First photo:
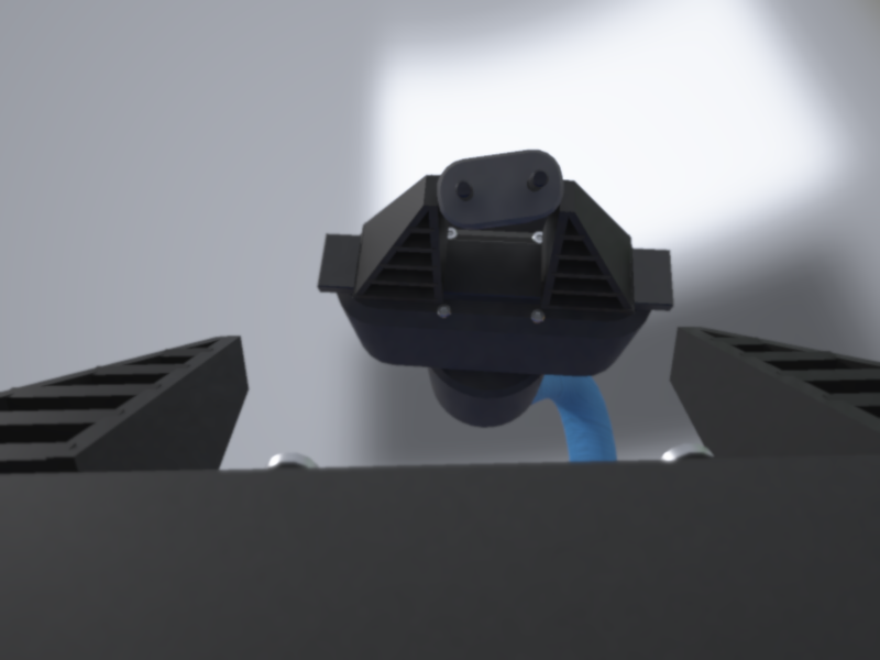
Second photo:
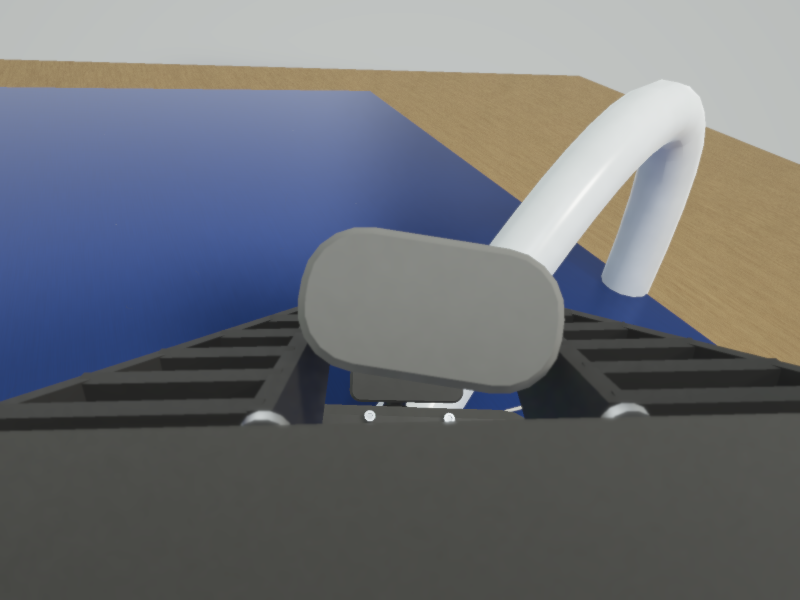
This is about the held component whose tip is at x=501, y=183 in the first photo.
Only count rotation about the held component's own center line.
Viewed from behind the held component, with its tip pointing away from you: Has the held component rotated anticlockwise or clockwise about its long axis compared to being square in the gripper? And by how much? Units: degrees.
Clockwise, 10°
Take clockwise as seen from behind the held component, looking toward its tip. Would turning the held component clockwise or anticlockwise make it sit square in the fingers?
Anticlockwise
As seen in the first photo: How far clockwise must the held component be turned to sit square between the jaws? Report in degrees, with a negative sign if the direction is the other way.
10
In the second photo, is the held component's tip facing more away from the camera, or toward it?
Away
